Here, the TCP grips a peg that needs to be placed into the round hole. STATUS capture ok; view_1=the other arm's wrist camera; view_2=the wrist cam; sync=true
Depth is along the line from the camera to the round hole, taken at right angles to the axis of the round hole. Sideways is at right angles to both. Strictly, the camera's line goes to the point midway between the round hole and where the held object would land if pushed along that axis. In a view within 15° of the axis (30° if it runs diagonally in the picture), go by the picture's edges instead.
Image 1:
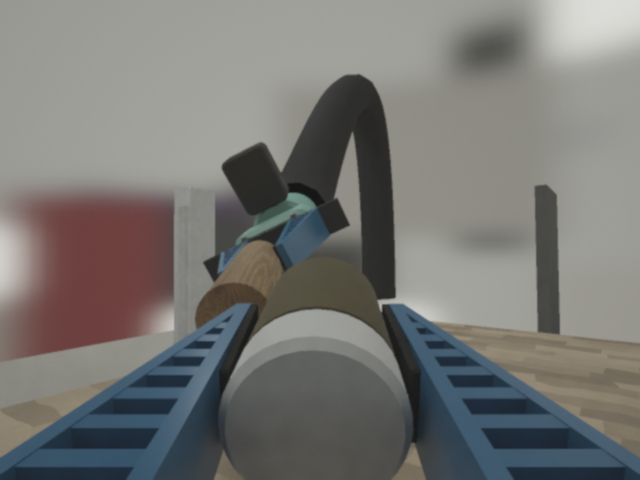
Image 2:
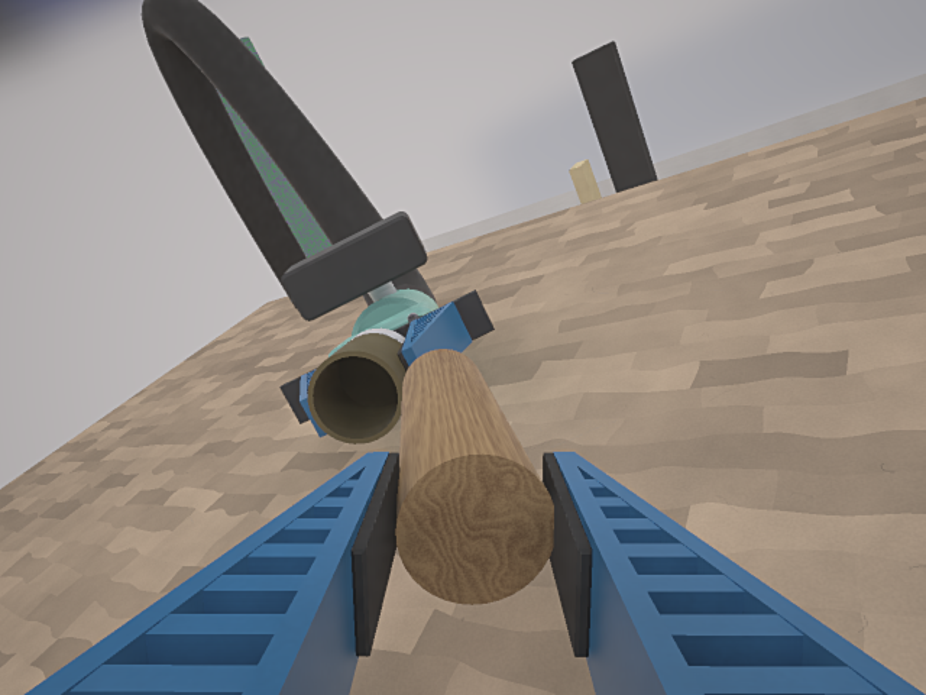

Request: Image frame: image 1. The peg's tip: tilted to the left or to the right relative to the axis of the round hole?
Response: right
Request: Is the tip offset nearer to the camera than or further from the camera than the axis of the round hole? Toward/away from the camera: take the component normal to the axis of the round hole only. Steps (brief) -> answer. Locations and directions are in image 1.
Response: Image 1: tip at (234, 320), round hole at (323, 310)
Image 2: tip at (443, 388), round hole at (355, 398)
Let g be the gap along the axis, d the offset away from image 1's camera, and s the offset to the right in image 1
s ≈ -21.9 mm
In image 1 it looks -4.8 mm out along the axis: 0.37 g - 0.89 d - 0.27 s = -4.8
In image 2 it looks 17.8 mm across the axis (right is positive): 0.99 d - 0.1 s = 17.8
Solving: g = 9.0 mm, d = 15.8 mm
Final answer: further
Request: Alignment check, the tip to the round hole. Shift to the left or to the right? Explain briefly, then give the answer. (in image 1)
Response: Tip at (234, 320), round hole at (323, 310)
Gap along the axis ≈ 8.8 mm
Pushed straight in, it lands at (226, 333)
Its miss has a component of 82.7 px to the left
Scale that way ≈ 3.77 px/mm
Offset = 82.7 / 3.77 = 21.9 mm
Final answer: right
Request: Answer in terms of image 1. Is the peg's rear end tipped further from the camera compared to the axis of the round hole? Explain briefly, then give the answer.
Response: Tip at (234, 320)
50 mm back along its center line: (253, 277)
If it were straight, that would be at (264, 272)
The difference has a component of 8.8 px further from the camera
At about 2.29 px/mm, that's 8.8 / 2.29 = 3.8 mm
Its rear end leans asin(3.8 / 50) = 4° that way, so its tip points nearer to the camera
Final answer: yes
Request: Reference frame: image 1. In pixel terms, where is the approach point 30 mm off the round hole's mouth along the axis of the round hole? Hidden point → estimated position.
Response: (325, 277)
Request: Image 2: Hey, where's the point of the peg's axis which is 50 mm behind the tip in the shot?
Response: (458, 453)
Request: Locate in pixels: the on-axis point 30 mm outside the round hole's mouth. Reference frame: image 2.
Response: (330, 430)
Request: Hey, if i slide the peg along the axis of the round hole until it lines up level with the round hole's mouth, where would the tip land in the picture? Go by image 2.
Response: (444, 381)
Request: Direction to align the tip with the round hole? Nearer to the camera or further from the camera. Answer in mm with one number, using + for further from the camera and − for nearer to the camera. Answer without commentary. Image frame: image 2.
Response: +16.4
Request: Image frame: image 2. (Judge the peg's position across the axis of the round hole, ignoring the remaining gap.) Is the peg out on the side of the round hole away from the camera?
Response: No
